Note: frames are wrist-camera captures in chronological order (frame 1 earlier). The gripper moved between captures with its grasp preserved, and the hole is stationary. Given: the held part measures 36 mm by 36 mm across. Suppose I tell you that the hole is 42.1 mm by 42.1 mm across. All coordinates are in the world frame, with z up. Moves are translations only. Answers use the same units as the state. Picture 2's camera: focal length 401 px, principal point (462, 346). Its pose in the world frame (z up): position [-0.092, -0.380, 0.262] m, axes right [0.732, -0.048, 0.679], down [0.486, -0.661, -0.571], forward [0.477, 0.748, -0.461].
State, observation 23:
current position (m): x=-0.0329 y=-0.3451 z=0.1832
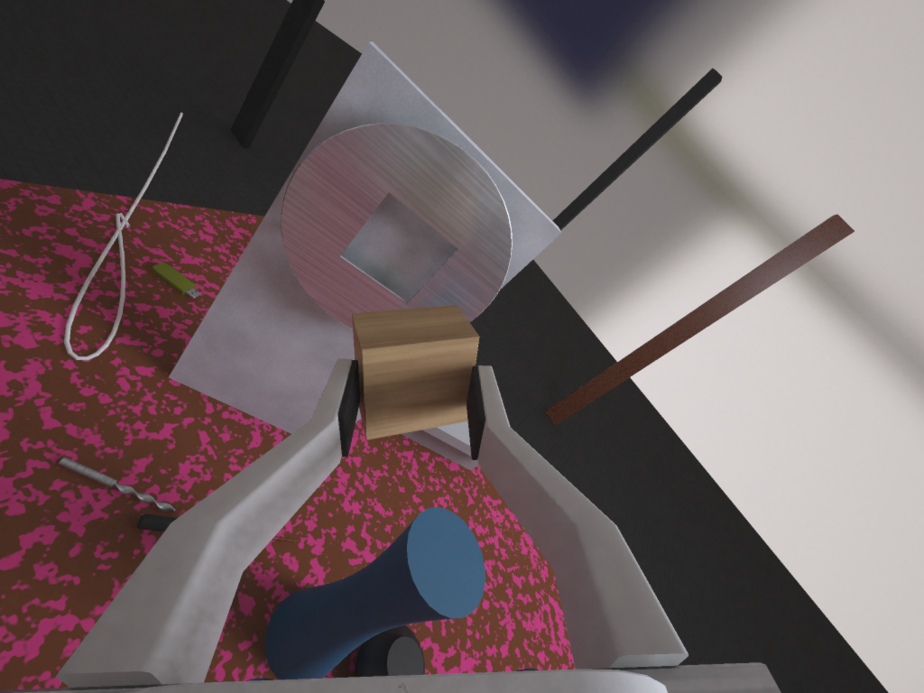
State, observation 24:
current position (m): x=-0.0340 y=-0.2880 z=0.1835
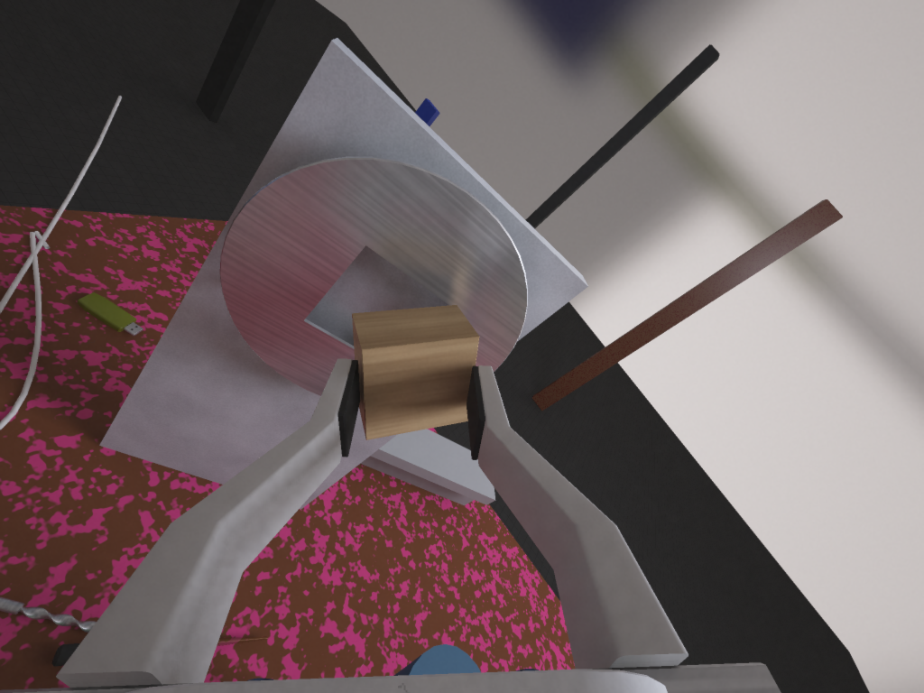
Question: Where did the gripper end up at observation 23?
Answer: x=-0.0329 y=-0.3451 z=0.1832
